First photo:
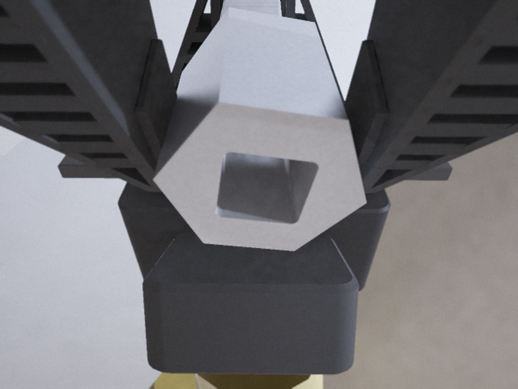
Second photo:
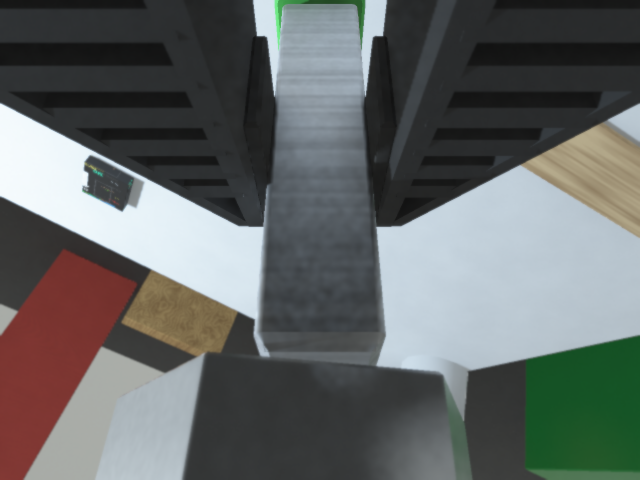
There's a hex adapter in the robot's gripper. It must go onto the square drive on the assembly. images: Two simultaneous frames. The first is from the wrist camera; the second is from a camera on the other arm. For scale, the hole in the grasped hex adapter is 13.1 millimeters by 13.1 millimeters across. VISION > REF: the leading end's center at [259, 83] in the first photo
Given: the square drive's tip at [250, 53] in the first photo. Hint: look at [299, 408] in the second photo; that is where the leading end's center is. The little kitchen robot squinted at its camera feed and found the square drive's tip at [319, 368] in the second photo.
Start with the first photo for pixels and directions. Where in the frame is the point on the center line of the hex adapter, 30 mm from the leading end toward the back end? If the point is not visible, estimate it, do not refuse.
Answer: [263, 183]
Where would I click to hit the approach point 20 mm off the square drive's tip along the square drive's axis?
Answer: [247, 105]
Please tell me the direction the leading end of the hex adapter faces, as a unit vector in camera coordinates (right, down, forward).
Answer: [-0.02, -0.71, 0.70]
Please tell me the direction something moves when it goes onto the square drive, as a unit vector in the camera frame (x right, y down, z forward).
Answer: [0.01, -0.72, 0.70]
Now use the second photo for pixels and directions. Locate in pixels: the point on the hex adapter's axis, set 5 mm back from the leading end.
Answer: [296, 469]
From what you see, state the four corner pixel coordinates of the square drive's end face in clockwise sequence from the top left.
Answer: [264, 350], [375, 350], [366, 383], [273, 383]
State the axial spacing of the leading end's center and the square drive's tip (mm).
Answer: 4.9 mm
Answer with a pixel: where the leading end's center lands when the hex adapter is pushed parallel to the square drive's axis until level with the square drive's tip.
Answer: [301, 355]
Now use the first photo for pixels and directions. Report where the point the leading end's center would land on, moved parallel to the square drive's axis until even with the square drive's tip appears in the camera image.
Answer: [259, 71]
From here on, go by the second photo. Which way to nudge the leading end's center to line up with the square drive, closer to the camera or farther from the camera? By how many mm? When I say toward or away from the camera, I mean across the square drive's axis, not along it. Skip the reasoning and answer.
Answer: farther, 4.1 mm
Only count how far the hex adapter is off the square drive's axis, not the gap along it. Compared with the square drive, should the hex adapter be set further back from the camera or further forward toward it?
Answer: Further back
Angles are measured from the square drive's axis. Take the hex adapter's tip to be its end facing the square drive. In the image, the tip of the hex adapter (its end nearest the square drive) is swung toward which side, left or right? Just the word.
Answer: right
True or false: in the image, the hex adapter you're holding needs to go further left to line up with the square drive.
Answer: False
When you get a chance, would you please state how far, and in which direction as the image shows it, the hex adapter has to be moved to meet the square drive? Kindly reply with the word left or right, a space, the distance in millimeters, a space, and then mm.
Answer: right 1.9 mm
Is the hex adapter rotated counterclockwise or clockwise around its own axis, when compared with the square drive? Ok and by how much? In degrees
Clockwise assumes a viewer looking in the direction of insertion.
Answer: clockwise, 10°
